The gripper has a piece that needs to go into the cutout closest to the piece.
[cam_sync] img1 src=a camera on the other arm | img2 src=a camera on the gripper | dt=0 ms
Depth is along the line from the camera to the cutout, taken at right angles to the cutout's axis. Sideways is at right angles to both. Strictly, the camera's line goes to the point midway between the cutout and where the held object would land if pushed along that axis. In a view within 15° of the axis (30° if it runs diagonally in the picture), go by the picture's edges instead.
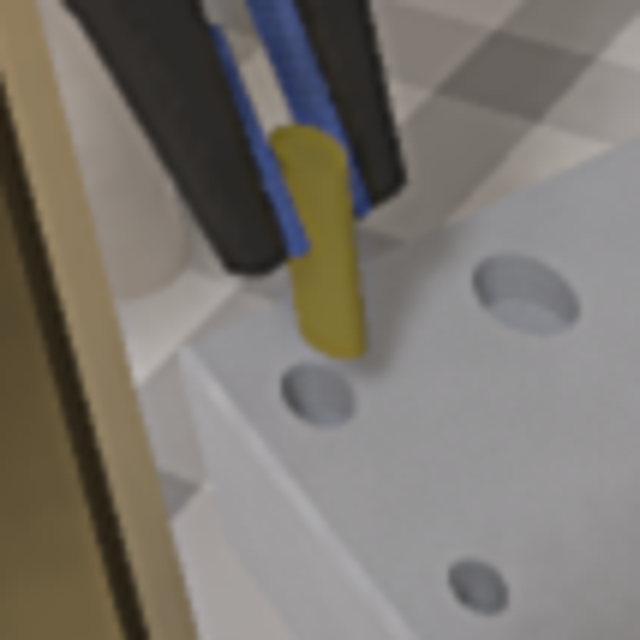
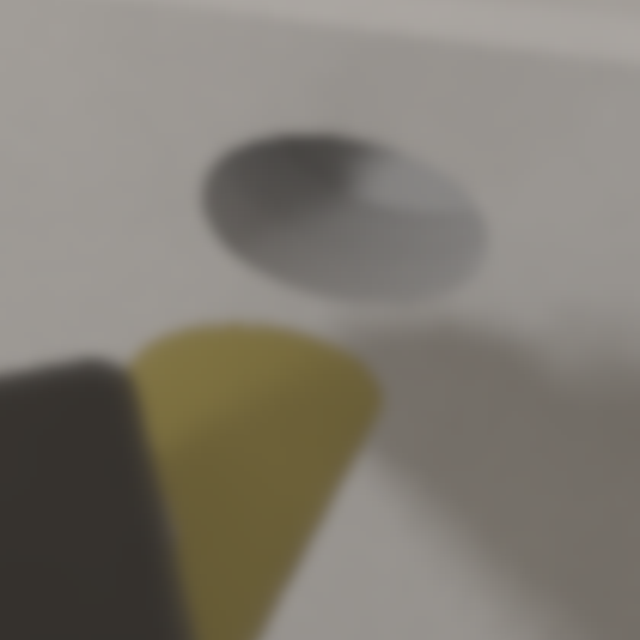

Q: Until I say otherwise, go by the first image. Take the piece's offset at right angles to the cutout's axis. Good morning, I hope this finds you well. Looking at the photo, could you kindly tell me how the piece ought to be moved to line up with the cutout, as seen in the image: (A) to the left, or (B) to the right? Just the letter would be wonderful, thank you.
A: A
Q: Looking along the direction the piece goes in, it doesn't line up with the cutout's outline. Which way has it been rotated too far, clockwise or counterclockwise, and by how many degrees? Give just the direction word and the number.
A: counterclockwise 10
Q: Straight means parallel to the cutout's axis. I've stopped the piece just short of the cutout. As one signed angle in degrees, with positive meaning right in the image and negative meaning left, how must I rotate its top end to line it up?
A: -2°
